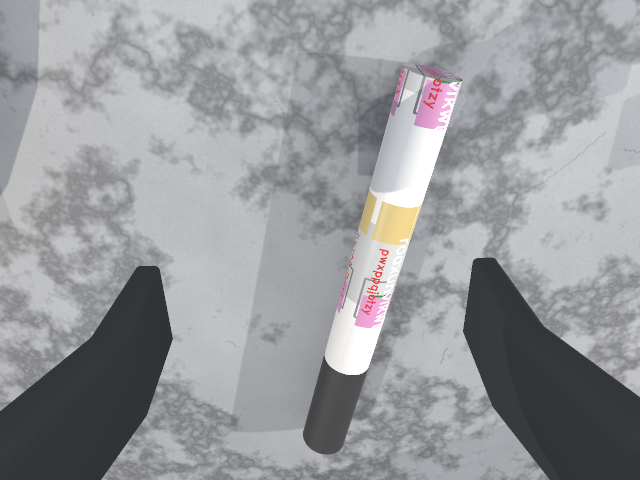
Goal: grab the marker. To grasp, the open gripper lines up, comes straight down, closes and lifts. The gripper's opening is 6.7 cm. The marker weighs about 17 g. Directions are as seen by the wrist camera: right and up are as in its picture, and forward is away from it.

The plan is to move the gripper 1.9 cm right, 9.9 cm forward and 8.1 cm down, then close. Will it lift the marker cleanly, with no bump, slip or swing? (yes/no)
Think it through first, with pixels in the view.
Open fingertips: (282, 477) and (448, 473)
Their height above the table: 0.9 cm
Way in: clear.
Between the pads: nothing. They close 1.0 cm to the side of it.
Answer: no

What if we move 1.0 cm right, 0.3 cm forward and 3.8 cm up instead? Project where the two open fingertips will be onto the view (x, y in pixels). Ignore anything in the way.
(214, 135) and (507, 128)

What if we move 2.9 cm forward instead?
(196, 292) and (439, 286)

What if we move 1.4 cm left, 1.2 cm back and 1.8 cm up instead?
(79, 221) and (413, 213)
